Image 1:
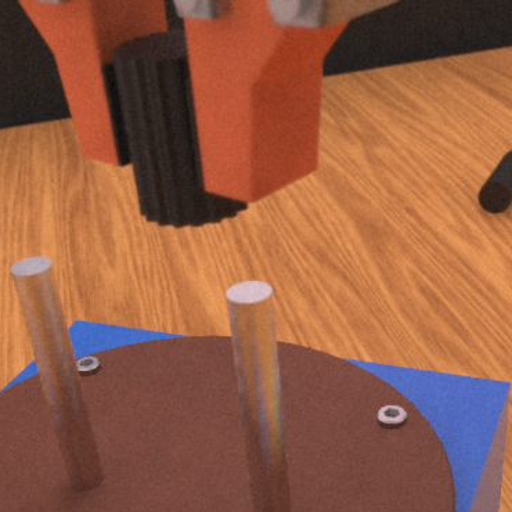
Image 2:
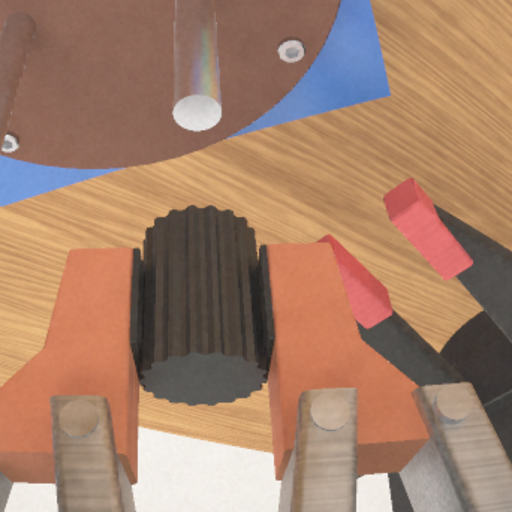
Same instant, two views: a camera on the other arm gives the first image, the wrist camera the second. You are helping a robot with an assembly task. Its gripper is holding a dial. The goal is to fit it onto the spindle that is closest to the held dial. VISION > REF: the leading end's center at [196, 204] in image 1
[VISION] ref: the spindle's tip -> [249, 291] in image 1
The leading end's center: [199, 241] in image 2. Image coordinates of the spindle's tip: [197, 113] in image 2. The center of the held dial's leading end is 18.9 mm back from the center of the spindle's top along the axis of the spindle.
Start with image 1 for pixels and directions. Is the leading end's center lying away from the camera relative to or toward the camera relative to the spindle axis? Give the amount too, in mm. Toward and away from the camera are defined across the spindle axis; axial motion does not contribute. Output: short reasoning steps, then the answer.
Image 1: leading end at [196, 204], spindle at [249, 291]
Image 2: leading end at [199, 241], spindle at [197, 113]
Let g be the gap along the axis, d the offset away from image 1's camera, and s the offset to the right in image 1
s ≈ -6.6 mm
In image 1 it looks 13.9 mm out along the axis: 0.88 g + 0.47 d + 0.01 s = 13.9
In image 2 it looks 19.2 mm out along the axis: 0.66 g - 0.51 d - 0.55 s = 19.2
Solving: g = 19.0 mm, d = -5.9 mm
So: 5.9 mm toward
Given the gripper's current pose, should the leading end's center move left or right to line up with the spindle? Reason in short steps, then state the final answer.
Leading end at [196, 204], spindle at [249, 291]
Gap along the axis ≈ 18.9 mm
Pushed straight on, it lands at [211, 313]
Its miss has a component of 40.0 px left
Scale that way ≈ 6.05 px/mm
Offset = 40.0 / 6.05 = 6.6 mm
So: Right
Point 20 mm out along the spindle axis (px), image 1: [237, 177]
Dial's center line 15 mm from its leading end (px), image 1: [182, 103]
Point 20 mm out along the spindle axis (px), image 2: [199, 208]
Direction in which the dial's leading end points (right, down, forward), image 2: [-0.03, -0.82, 0.58]
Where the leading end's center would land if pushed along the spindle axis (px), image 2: [197, 152]
